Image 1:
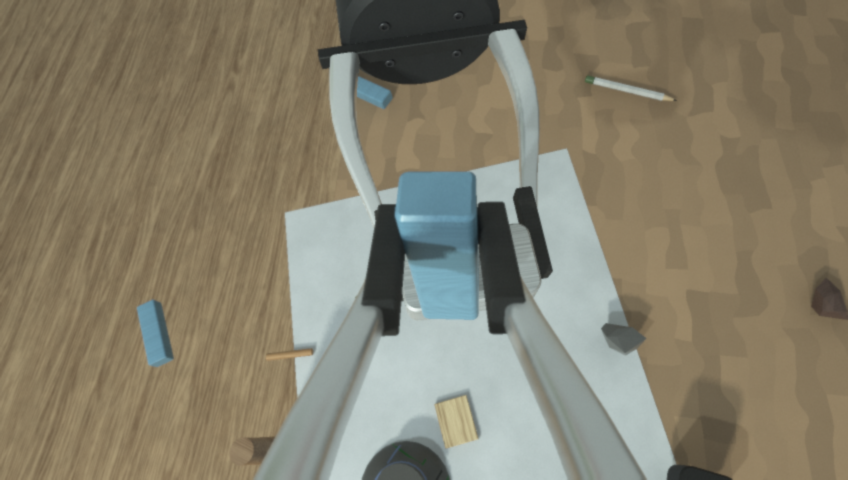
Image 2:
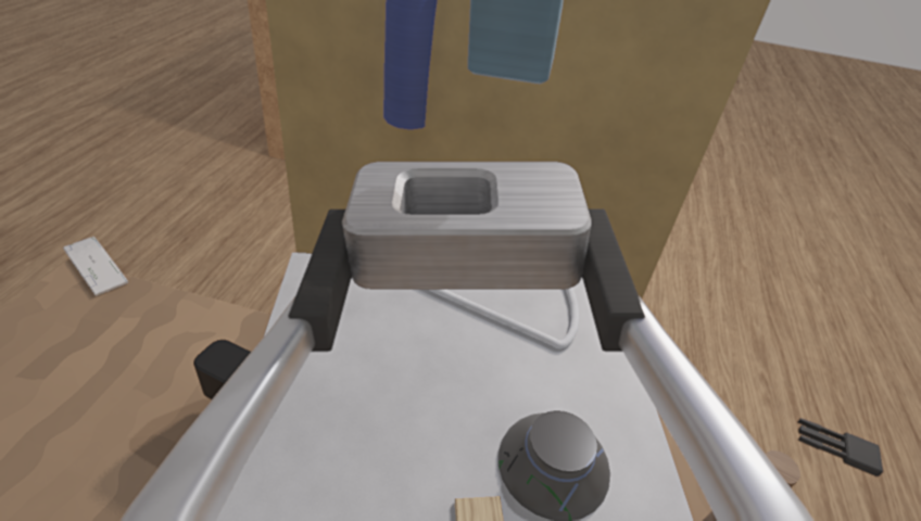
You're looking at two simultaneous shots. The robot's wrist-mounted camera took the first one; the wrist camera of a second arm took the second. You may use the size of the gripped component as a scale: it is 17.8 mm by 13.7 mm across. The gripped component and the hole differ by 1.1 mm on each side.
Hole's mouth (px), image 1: [480, 265]
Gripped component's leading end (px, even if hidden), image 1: [451, 300]
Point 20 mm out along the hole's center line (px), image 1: [484, 246]
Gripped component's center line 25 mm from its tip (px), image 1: [446, 264]
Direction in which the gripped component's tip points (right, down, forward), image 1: [0.09, 0.52, 0.85]
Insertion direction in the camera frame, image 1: [0.03, 0.39, 0.92]
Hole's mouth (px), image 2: [446, 190]
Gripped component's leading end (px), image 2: [510, 65]
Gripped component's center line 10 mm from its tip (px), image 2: [515, 21]
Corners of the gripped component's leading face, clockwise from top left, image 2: [481, 47], [549, 57], [543, 84], [470, 73]
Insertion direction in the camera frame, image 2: [0.00, 0.78, 0.62]
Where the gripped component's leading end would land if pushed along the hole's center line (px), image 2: [506, 152]
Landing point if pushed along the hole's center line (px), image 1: [450, 316]

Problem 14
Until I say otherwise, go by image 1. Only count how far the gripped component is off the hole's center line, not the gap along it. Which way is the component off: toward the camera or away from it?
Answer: Toward the camera, 20.6 mm.

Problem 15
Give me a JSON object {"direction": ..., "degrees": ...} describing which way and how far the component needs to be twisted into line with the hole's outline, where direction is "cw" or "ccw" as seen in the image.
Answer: {"direction": "ccw", "degrees": 12}

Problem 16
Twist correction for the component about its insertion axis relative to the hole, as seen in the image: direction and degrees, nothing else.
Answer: counterclockwise 12°

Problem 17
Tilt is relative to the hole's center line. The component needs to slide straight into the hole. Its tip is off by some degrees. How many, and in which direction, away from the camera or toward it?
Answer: 8 degrees, toward the camera.

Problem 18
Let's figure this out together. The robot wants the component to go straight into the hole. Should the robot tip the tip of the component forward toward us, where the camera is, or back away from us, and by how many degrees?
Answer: Back away from us, 8 degrees.

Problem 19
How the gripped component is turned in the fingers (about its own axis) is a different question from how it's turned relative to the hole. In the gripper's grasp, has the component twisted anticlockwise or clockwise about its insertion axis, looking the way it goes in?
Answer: Clockwise

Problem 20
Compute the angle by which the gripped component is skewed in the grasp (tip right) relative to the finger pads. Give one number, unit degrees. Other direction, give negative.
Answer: 4

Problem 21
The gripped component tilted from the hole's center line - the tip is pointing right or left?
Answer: Right
